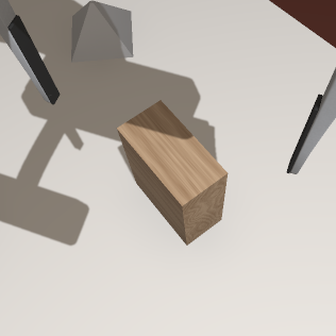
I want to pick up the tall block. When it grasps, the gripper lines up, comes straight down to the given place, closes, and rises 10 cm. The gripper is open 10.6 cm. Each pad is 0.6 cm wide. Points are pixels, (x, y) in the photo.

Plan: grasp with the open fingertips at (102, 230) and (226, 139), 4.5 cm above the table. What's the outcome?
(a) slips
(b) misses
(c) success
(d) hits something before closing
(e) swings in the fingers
c
